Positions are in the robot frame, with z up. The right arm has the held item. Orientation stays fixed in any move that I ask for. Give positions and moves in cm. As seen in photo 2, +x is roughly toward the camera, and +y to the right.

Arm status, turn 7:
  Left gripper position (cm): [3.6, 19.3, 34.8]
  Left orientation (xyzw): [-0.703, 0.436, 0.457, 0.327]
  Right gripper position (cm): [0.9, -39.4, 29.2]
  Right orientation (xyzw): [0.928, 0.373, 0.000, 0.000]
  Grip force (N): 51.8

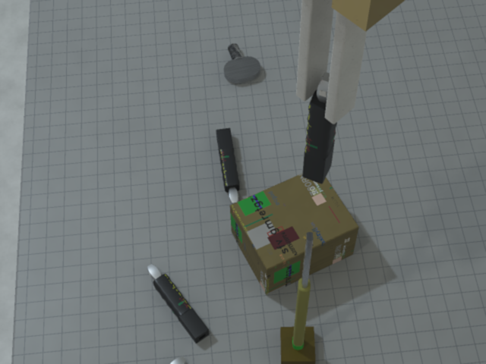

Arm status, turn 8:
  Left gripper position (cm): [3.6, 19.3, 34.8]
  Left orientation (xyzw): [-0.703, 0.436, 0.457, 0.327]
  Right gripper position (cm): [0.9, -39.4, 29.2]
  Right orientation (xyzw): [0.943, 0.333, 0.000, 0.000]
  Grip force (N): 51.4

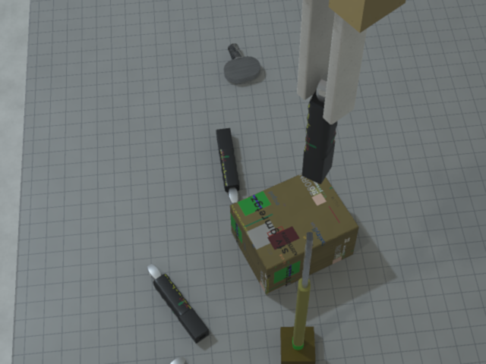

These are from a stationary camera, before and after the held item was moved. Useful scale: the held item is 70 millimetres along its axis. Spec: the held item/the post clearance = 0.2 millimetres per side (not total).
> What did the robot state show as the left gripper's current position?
[3.6, 19.3, 34.8]

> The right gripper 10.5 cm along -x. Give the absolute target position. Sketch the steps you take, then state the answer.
Now at [0.9, -39.4, 29.2]
Move by [-10.5, 0.0, 0.0]
x: 0.9 - 10.5 = -9.6
y: -39.4 + 0.0 = -39.4
z: 29.2 + 0.0 = 29.2
So: [-9.6, -39.4, 29.2]
